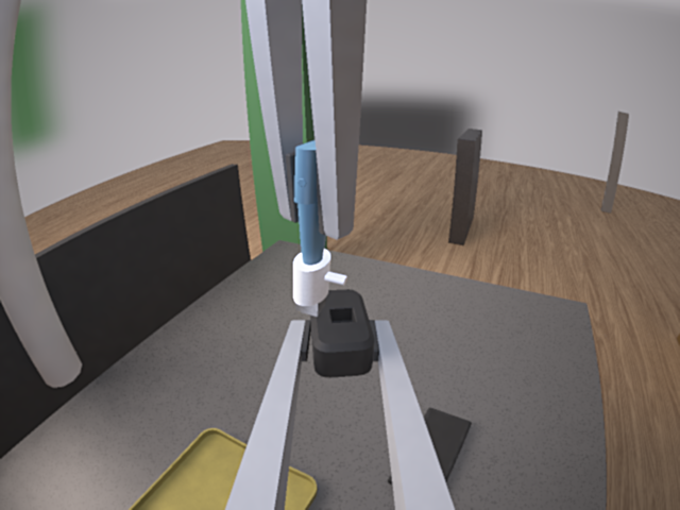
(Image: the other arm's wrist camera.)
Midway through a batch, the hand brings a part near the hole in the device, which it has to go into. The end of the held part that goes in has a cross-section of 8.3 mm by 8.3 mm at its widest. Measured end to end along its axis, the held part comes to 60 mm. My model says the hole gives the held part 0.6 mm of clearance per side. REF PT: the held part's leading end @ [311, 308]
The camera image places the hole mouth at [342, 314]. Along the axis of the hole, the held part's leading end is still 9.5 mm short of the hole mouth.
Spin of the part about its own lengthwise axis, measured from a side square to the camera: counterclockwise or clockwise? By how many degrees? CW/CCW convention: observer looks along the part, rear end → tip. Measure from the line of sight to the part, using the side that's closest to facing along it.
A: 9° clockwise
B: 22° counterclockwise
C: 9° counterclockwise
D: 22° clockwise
D
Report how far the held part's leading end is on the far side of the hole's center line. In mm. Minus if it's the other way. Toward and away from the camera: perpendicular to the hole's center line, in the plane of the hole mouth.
-8.3
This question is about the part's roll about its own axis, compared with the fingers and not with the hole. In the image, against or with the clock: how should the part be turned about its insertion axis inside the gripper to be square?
with the clock
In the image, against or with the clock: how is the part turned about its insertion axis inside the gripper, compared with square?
against the clock
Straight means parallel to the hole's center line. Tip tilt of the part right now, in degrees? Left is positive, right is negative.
+3°
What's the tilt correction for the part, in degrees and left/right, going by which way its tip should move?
3° right
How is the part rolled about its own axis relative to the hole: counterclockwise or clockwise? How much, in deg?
26° clockwise
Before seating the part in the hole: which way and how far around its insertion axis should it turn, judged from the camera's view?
counterclockwise 26°
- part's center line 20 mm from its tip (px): [312, 260]
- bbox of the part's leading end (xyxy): [296, 299, 324, 316]
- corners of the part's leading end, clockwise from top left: [305, 299], [324, 305], [316, 316], [296, 311]
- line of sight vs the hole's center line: 53°
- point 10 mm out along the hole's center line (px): [342, 294]
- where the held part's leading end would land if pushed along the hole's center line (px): [311, 327]
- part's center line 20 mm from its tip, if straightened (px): [309, 260]
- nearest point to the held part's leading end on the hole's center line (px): [342, 295]
